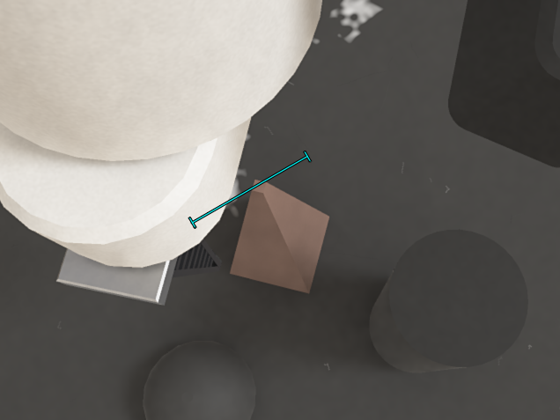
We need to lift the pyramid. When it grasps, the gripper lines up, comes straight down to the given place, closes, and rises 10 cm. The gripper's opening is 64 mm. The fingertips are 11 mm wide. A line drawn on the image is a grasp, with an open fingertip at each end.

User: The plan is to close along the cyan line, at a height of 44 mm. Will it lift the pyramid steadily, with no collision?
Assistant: No.
